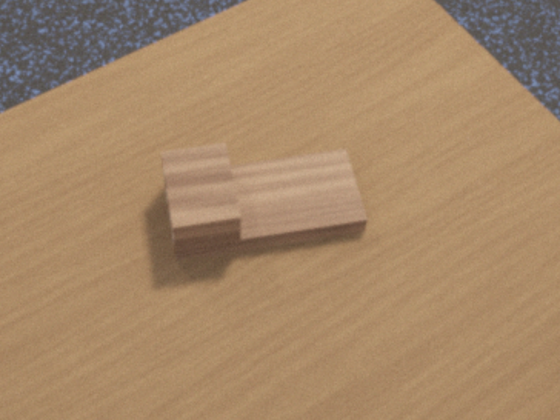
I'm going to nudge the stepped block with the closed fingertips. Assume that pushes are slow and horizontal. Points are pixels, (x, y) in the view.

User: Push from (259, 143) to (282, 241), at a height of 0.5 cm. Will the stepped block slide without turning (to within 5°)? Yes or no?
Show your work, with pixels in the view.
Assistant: In the view, it goes mostly down.
The center of mass is at (239, 200). Projected to the push's height, it's at (239, 208).
The push's line passes right of the center of mass.
Pushing down, right of the center of mass, turns it clockwise.
Answer: No
